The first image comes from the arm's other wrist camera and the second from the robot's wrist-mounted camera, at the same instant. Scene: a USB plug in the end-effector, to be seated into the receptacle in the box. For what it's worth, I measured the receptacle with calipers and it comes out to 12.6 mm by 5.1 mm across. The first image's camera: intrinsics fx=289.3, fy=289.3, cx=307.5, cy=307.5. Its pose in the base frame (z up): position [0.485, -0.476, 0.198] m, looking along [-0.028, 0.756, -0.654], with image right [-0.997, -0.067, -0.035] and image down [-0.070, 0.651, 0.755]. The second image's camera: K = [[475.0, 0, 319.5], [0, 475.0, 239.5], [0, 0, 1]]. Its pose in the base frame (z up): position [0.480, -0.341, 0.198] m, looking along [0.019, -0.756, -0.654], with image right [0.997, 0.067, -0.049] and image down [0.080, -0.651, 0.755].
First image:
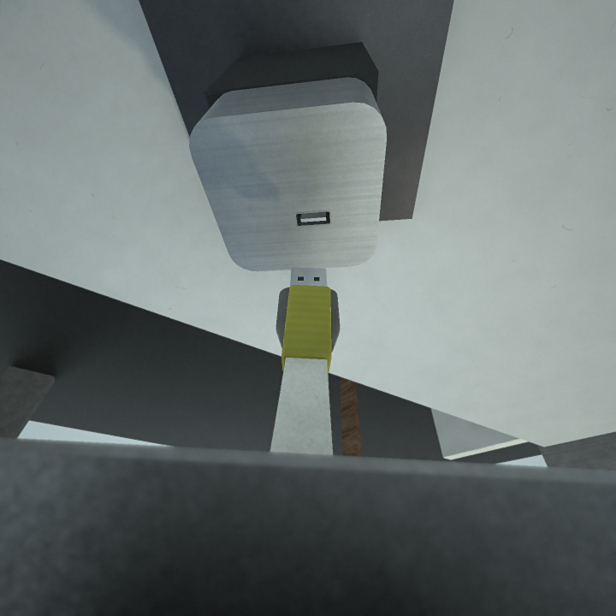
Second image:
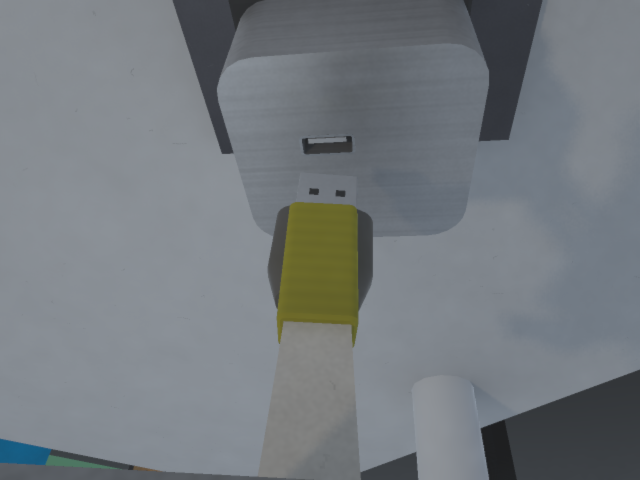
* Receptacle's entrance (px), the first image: (313, 218)
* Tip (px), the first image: (308, 272)
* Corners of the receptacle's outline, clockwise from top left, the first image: (295, 213), (329, 211), (330, 223), (297, 225)
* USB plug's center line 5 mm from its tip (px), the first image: (308, 282)
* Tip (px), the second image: (328, 181)
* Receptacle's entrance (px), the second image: (327, 145)
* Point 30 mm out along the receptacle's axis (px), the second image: (321, 234)
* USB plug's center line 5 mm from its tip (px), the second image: (327, 198)
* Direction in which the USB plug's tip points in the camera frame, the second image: [0.07, -0.75, 0.65]
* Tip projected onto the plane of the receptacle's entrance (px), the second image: (331, 120)
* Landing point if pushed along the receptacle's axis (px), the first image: (310, 235)

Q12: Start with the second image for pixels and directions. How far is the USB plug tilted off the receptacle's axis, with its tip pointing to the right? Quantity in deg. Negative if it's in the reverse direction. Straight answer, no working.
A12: 1

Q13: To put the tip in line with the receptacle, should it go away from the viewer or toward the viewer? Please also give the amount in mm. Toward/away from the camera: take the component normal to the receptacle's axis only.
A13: 7.3 mm away

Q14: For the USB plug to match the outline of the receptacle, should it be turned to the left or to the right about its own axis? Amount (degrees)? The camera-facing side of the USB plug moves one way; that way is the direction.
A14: 8 deg left

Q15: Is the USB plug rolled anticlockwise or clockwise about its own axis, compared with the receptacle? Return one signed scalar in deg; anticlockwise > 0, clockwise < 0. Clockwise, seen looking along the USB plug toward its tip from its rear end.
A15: -8

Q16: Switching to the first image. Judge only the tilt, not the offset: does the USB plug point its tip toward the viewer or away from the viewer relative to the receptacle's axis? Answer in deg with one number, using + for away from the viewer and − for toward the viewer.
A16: 0

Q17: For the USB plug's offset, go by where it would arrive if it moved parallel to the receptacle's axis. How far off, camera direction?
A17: 7.3 mm too far from the camera.

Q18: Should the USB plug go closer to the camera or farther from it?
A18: Closer

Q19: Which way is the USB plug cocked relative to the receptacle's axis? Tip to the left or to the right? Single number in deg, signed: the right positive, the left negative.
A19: -1
